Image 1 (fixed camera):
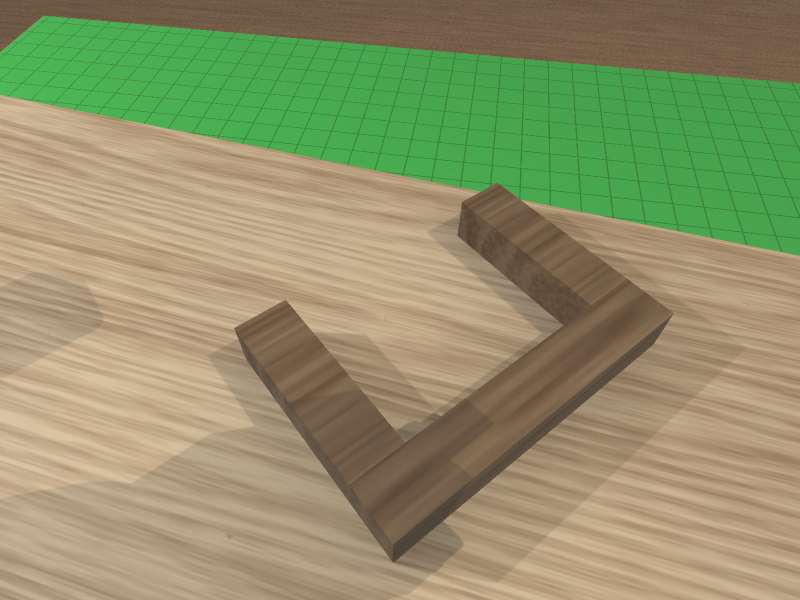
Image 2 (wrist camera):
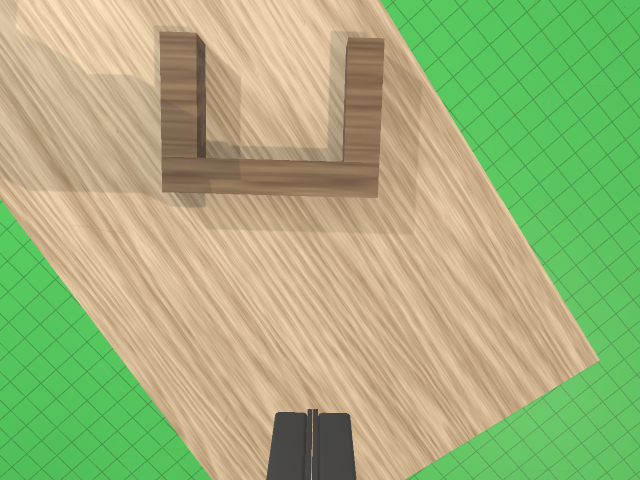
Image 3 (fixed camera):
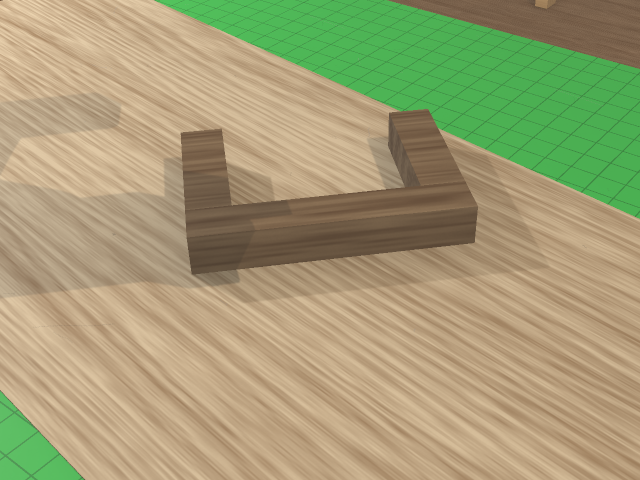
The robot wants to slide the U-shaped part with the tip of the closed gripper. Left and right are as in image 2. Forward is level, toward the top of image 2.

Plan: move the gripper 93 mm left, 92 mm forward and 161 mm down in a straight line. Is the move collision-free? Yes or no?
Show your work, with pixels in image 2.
Path of the gripper's tip: (312, 439) to (173, 165)
Height above the table: 166 mm to 5 mm
After 185 mm, a finger hits the U-shaped part at (181, 192).
Answer: No
